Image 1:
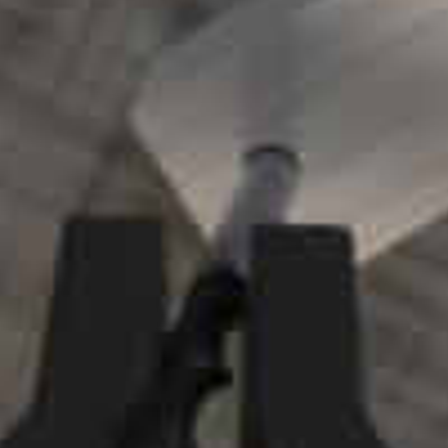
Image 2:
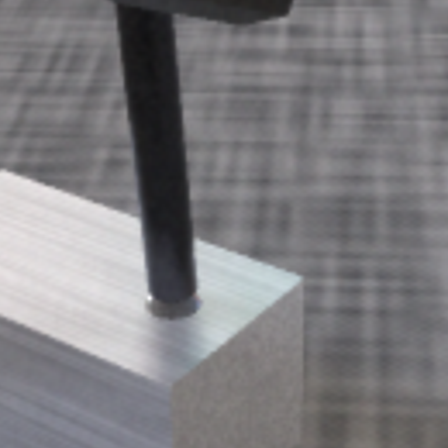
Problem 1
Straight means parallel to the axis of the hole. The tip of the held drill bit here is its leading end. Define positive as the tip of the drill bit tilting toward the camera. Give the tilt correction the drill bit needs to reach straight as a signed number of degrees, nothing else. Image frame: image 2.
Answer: 5
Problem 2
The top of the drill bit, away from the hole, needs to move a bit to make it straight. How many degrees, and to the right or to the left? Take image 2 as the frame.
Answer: 3° to the right
